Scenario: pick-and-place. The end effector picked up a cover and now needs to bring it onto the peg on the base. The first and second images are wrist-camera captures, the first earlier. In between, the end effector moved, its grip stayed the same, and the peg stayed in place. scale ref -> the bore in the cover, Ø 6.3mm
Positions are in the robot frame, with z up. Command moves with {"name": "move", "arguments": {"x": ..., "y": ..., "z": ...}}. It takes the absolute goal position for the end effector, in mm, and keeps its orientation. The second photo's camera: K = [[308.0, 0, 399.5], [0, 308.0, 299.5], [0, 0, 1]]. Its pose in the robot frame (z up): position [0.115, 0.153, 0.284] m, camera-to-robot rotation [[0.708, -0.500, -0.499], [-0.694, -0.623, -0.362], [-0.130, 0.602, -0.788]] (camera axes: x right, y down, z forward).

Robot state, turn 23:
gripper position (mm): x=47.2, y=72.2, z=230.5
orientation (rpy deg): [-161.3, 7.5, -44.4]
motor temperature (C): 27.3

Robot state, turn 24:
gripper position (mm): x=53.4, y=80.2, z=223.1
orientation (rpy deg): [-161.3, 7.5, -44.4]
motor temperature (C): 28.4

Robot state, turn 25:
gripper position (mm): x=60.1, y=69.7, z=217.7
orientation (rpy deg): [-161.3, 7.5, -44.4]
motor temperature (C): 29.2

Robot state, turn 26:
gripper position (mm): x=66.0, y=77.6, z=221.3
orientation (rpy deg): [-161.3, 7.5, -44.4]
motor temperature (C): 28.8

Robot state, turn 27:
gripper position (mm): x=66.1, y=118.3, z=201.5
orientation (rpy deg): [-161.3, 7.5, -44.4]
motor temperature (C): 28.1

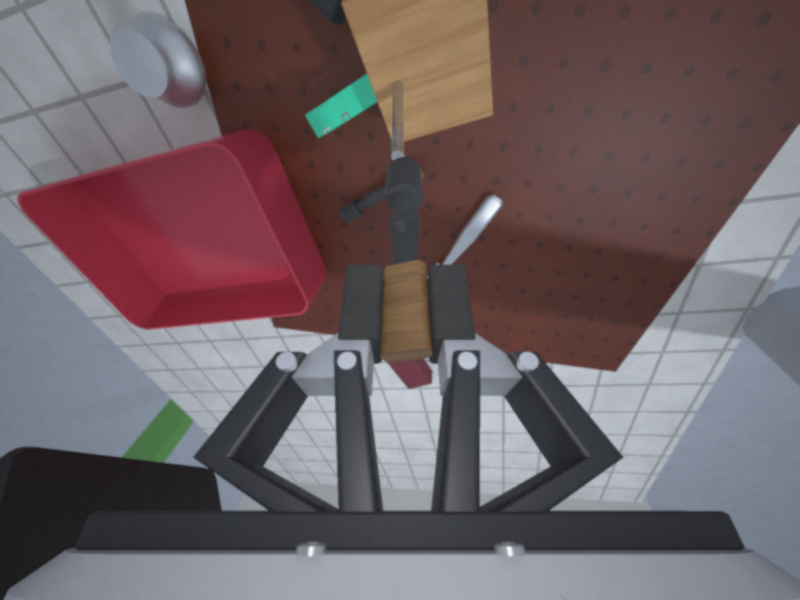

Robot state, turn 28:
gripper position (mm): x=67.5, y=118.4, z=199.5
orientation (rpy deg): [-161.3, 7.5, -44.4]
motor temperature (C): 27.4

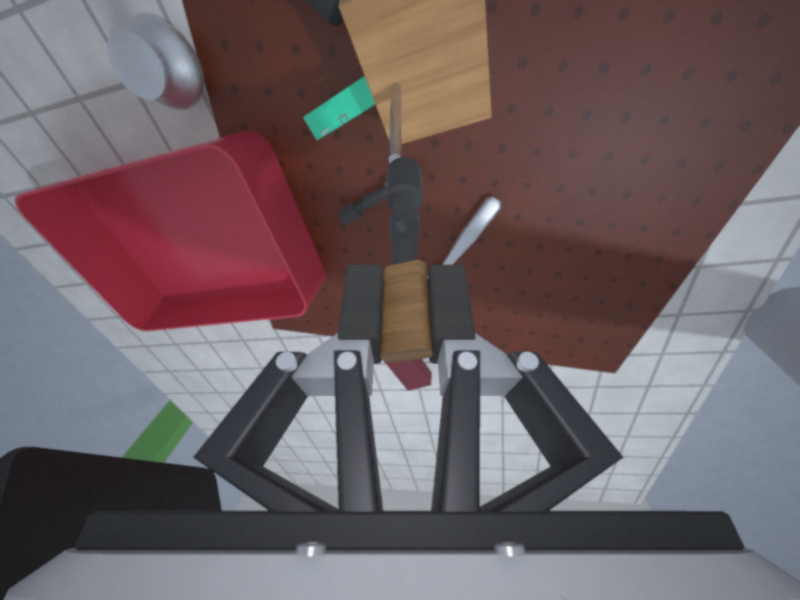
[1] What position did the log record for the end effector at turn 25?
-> x=60.1, y=69.7, z=217.7
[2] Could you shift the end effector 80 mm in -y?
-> {"name": "move", "arguments": {"x": 67.5, "y": 38.4, "z": 199.5}}
